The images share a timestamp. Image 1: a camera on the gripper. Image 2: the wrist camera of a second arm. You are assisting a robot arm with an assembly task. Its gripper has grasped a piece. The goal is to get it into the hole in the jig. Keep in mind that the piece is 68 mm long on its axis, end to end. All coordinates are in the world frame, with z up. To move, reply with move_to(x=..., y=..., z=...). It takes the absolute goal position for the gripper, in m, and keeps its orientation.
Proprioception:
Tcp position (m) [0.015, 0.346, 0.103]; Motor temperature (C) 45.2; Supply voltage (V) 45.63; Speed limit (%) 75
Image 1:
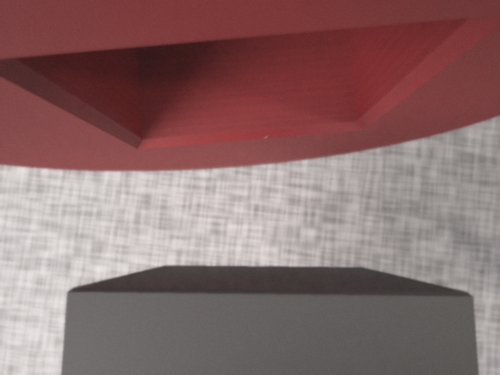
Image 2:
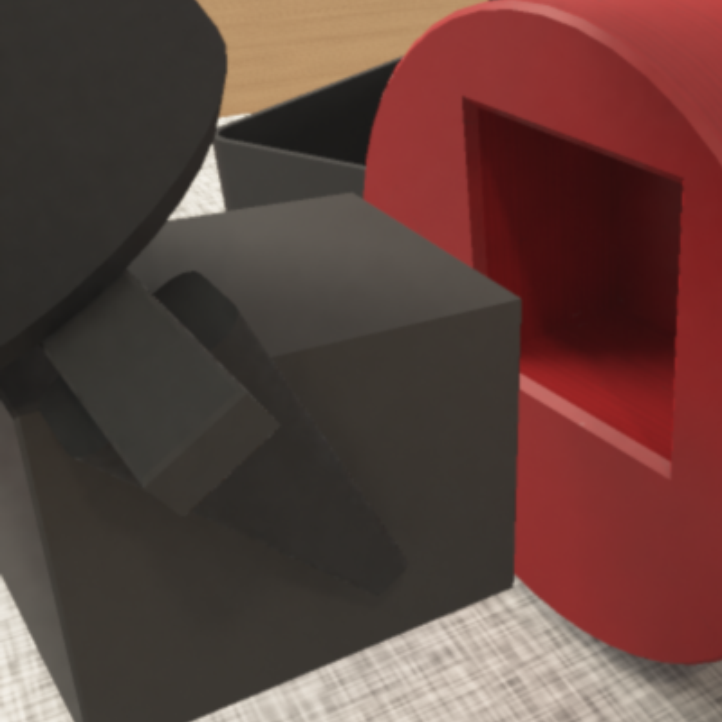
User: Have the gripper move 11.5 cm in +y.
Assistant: move_to(x=0.015, y=0.461, z=0.103)
